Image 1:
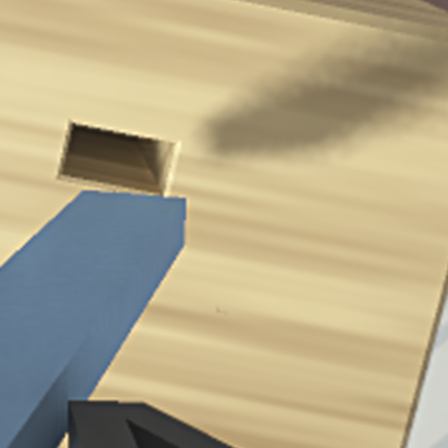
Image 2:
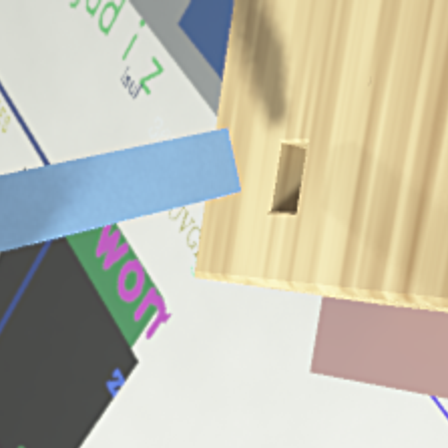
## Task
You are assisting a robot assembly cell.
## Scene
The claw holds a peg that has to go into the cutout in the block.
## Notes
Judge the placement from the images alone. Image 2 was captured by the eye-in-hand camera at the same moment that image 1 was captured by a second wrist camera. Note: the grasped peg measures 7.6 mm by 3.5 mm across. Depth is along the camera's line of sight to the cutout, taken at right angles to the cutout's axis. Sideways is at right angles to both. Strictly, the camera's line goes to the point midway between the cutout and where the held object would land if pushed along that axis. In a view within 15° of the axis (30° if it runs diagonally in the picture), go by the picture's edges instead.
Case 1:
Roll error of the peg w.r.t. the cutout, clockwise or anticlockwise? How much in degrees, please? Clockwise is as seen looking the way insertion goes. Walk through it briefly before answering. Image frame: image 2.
Across its tip, its midline runs from (218, 130) to (232, 193)
Matched to the cutout, that would run from (222, 130) to (228, 194)
So it's rolled about 12° anticlockwise
Answer: anticlockwise, 12 degrees

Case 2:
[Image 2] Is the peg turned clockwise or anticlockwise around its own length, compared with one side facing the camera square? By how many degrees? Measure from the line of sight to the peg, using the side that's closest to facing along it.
anticlockwise, 3 degrees

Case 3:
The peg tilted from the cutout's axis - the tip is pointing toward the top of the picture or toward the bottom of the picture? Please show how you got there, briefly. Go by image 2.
Tip at (225, 162)
30 mm back along its center line: (18, 210)
If it were straight, that would be at (18, 115)
The difference has a component of 92.2 px toward the bottom of the picture
At about 9.73 px/mm, that's 92.2 / 9.73 = 9.5 mm
Its back end leans asin(9.5 / 30) = 18° that way, so its tip points toward the top of the picture
Answer: up

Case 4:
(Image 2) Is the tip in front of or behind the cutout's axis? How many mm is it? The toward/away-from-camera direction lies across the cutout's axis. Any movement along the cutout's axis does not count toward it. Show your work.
Image 2: tip at (225, 162), cutout at (287, 176)
Image 1: tip at (133, 216), cutout at (119, 160)
Let g be the gap along the axis, d the offset away from image 2's camera, and s the offset downward in image 2
s ≈ 0.0 mm
In image 2 it looks 7.6 mm out along the axis: 0.7 g + 0.71 d = 7.6
In image 1 it looks 4.2 mm out along the axis: 0.29 g - 0.68 d - 0.67 s = 4.2
Solving: g = 12.0 mm, d = -1.1 mm
Answer: in front, 1.1 mm
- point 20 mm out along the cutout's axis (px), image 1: (155, 239)
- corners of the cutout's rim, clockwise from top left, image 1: (73, 123), (176, 144), (164, 196), (61, 176)
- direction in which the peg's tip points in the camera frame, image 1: [0.31, -0.06, 0.95]
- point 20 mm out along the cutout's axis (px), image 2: (169, 150)
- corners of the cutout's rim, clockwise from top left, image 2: (280, 142), (306, 141), (294, 211), (269, 210)
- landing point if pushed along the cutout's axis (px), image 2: (293, 178)
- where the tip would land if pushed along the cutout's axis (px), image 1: (114, 172)

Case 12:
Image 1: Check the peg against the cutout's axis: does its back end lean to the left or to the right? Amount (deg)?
left, 15 degrees
